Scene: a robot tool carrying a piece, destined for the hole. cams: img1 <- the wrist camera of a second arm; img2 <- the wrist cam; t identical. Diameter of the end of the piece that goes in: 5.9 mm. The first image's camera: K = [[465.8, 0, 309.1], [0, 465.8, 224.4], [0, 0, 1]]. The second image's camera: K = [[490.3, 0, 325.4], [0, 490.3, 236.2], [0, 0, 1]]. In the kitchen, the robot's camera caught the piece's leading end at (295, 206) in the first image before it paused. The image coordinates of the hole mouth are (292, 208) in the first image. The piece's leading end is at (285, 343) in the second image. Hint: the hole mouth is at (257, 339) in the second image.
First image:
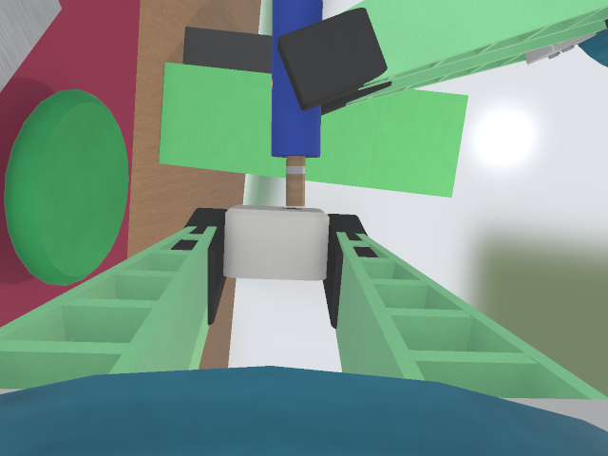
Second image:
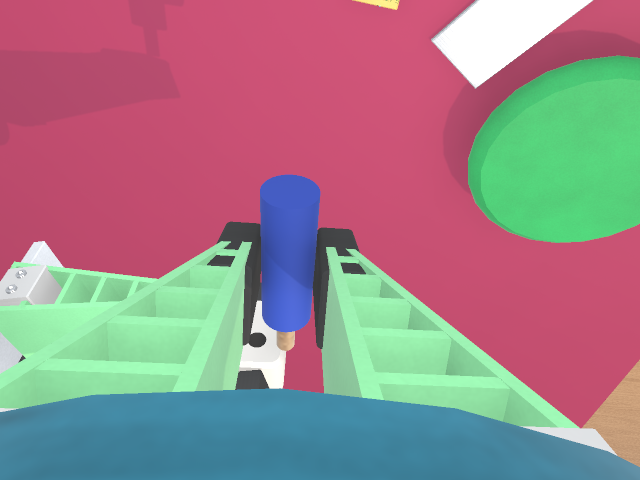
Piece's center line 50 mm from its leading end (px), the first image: (297, 39)
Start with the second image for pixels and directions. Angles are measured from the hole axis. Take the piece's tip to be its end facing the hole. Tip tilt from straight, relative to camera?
2° toward the camera.
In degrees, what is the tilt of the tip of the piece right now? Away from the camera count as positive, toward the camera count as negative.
-2°
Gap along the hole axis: 0.02 cm
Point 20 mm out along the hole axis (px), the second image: (255, 299)
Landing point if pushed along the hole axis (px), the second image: (285, 344)
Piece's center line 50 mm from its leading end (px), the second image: (289, 224)
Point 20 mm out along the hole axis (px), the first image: (295, 138)
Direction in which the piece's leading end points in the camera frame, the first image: [-0.01, 1.00, 0.08]
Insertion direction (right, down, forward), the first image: [-0.05, 1.00, 0.09]
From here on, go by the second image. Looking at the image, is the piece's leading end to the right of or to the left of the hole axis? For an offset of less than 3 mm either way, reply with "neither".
Right
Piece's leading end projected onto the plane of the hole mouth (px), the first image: (295, 207)
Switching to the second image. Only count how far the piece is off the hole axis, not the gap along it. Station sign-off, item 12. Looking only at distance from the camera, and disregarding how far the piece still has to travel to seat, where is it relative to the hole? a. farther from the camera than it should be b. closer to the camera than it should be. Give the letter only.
b
